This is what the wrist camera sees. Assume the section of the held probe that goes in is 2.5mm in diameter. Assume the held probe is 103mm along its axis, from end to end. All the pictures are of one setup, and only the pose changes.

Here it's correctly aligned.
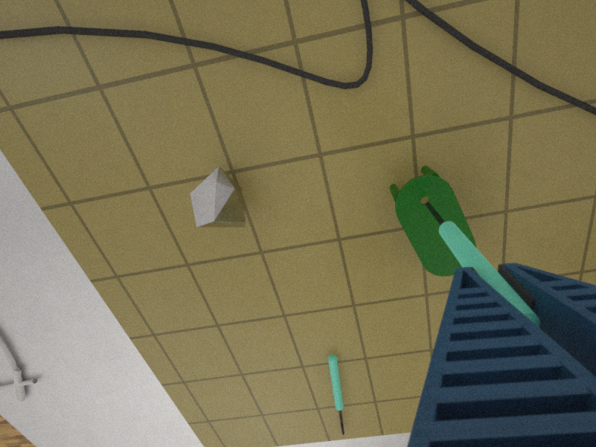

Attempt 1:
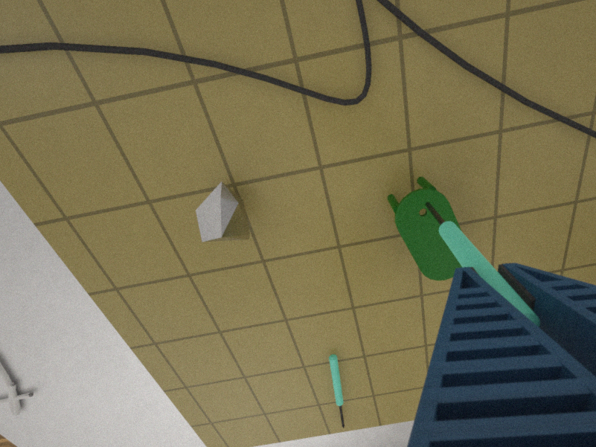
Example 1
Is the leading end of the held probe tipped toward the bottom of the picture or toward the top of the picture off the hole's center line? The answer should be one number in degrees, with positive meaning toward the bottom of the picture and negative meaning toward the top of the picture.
+2
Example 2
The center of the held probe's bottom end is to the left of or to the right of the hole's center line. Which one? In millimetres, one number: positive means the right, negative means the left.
-1.8
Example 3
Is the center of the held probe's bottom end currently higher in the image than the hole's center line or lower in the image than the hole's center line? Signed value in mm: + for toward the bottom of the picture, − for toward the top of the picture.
-8.8
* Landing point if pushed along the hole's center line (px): [421, 197]
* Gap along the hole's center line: 9.0 mm

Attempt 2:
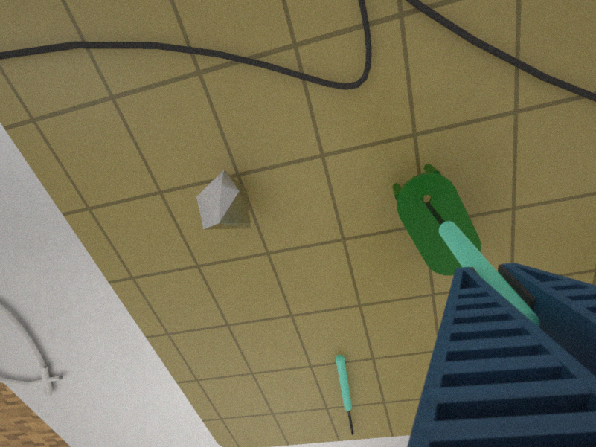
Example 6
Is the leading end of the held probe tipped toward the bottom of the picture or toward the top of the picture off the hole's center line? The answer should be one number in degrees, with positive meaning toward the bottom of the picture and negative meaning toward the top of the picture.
0
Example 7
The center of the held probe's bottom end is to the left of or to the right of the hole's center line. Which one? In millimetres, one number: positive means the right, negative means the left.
-0.4
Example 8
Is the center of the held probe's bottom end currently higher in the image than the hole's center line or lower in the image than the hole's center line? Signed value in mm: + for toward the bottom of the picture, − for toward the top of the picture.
+1.3
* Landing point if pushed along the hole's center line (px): [425, 201]
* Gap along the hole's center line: 1.4 mm

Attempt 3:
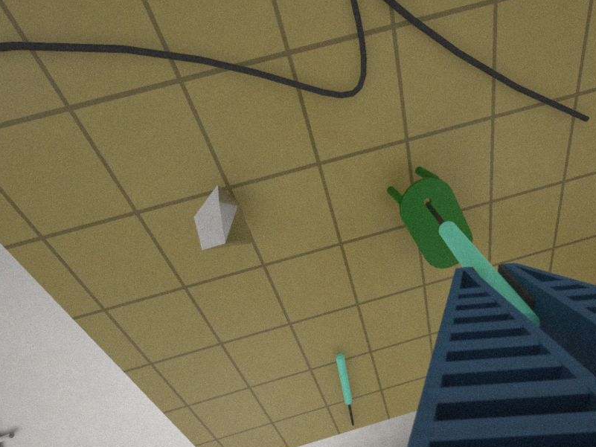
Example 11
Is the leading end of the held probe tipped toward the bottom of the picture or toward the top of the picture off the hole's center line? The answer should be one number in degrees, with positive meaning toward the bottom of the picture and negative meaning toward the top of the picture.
+2
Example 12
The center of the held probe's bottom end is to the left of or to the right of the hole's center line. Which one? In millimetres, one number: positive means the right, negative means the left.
-6.0
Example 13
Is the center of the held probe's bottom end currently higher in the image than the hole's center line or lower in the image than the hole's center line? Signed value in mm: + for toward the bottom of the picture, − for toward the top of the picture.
-3.7
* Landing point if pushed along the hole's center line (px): [418, 196]
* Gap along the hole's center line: 11.7 mm

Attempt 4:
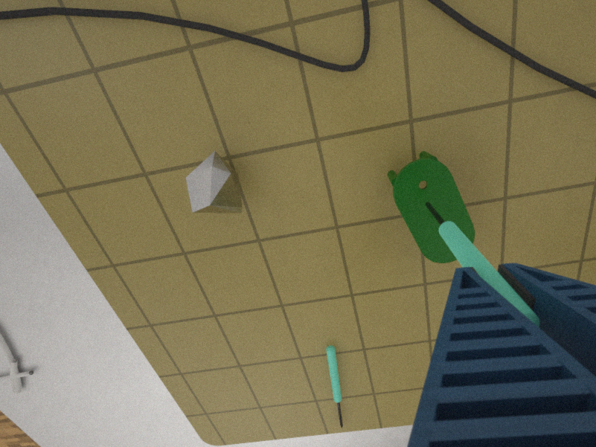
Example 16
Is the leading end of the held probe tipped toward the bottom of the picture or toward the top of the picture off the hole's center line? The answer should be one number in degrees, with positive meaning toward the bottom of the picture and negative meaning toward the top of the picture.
0
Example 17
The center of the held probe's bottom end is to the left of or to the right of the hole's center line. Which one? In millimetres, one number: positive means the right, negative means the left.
+1.4
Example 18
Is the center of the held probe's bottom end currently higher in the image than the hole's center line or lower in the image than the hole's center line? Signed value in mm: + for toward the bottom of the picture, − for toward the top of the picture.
+7.8
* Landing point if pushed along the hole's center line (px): [424, 200]
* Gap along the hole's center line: 4.8 mm

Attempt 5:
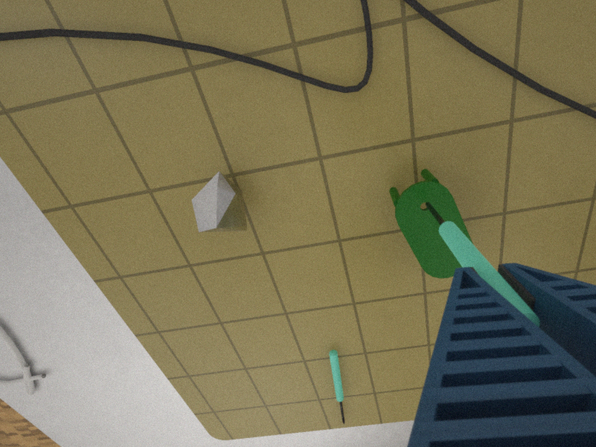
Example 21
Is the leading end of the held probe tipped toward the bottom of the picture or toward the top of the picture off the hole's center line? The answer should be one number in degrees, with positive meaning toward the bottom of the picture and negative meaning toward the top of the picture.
+3
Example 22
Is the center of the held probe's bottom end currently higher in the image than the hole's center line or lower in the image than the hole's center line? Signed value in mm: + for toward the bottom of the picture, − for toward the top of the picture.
-3.4
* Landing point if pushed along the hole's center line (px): [425, 200]
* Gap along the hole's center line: 3.0 mm

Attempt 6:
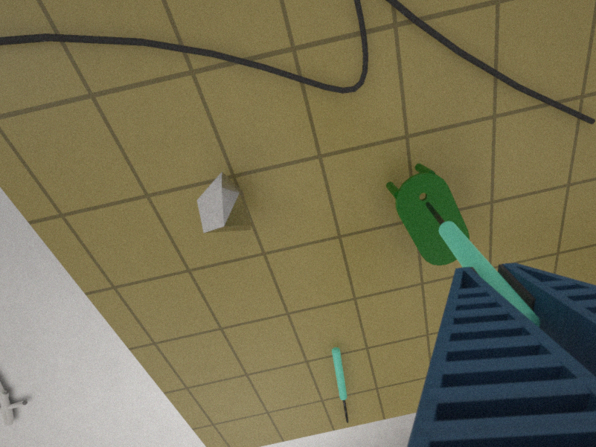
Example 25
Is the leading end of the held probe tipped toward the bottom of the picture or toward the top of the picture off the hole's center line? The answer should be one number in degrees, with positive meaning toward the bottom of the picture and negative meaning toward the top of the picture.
+1
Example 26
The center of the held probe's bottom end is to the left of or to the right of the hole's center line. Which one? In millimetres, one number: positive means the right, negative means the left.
-3.6
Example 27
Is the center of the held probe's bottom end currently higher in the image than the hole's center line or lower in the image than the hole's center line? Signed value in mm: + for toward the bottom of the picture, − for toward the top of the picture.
-1.5
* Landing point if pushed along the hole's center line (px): [417, 194]
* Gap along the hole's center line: 16.0 mm

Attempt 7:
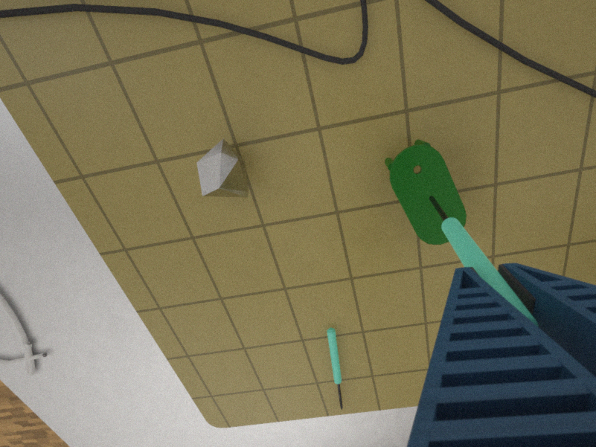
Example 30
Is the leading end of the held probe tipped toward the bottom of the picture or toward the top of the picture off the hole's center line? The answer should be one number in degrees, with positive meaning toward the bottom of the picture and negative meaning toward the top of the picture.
-2
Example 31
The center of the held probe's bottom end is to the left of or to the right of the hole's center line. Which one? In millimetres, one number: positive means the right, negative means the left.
+3.6
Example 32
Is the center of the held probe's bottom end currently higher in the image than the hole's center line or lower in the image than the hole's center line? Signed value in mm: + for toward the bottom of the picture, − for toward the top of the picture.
+9.7
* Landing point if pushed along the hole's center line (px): [422, 187]
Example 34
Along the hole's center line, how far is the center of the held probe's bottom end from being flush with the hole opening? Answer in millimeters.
Hard to tell from nearly end-on: about 9 to 28 mm. A side view would settle it.
